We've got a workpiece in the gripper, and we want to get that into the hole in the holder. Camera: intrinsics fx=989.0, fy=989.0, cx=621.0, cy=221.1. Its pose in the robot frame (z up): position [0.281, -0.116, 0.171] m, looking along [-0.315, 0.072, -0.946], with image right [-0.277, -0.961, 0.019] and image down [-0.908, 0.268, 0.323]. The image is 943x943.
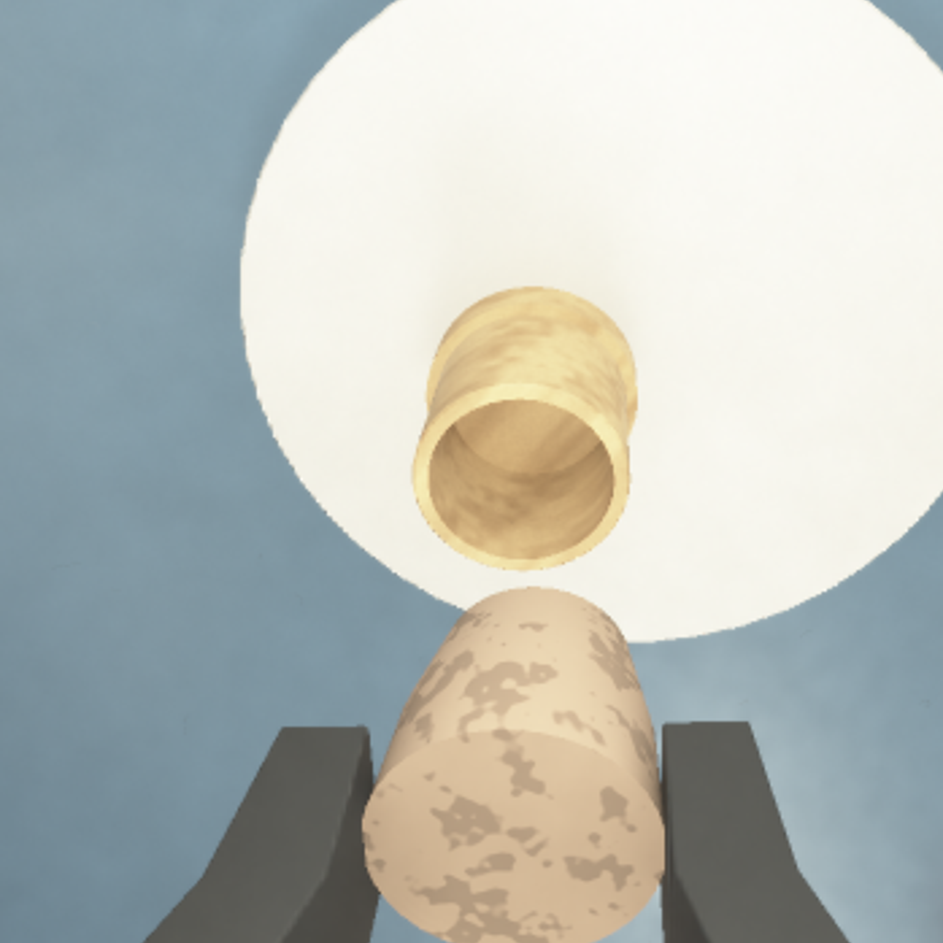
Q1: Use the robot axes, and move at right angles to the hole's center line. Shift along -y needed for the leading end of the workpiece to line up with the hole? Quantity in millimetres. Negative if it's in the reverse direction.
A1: -4

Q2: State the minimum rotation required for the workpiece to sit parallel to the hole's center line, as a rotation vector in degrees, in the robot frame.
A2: [2, 0, 0]

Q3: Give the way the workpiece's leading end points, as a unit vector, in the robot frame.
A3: [0.00, -0.04, -1.00]

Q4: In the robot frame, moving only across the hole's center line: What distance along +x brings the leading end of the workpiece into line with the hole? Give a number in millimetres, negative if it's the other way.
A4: 3

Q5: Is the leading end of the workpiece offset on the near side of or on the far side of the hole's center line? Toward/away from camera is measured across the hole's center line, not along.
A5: Far side

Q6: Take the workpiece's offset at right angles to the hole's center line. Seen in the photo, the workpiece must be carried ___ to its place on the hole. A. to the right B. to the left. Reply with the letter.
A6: B

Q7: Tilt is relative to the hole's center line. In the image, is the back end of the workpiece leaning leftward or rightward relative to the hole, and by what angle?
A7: Leftward, 2°

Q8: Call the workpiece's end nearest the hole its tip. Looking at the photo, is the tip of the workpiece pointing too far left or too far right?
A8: It's pointing too far right.

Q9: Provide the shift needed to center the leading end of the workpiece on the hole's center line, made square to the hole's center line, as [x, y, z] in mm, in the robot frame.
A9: [3.4, 3.7, 0.0]

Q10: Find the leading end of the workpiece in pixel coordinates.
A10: [537, 663]

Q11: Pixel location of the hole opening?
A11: [521, 481]

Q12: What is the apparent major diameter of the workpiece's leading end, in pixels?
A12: 187 px

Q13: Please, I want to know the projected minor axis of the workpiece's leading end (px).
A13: 148 px

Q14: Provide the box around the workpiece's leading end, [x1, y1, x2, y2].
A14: [444, 587, 630, 735]

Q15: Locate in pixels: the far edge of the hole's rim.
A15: [513, 559]

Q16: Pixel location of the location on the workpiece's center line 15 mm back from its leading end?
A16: [523, 769]

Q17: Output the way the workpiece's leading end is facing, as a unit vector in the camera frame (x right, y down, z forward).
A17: [0.02, -0.33, 0.94]

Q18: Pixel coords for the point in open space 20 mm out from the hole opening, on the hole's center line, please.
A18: [509, 567]

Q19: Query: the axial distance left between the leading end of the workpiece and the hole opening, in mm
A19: 35 mm

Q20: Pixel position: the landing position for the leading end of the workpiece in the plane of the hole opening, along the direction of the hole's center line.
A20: [551, 494]
